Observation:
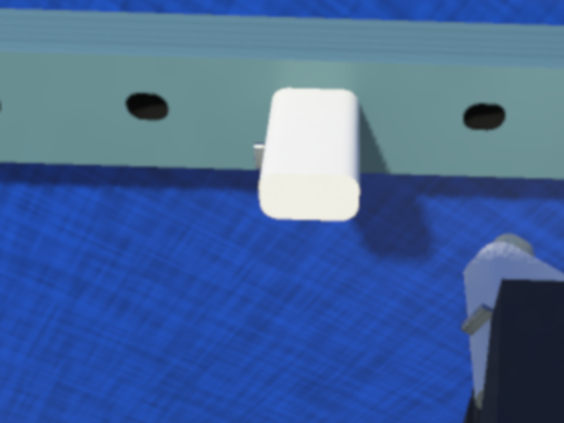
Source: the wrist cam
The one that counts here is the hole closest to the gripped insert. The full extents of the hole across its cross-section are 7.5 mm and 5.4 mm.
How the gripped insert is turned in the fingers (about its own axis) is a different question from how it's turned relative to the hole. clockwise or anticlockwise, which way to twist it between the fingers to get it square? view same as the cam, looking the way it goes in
anticlockwise
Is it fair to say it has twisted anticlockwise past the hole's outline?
No
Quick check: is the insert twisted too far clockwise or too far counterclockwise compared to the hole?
clockwise
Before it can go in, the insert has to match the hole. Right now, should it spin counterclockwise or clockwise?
counterclockwise
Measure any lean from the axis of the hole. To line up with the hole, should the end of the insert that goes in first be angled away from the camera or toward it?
toward
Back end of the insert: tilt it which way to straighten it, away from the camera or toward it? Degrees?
Away from the camera, 6°
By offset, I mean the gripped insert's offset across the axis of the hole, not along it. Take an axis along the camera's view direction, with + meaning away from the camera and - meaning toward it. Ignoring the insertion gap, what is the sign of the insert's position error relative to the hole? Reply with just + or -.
+
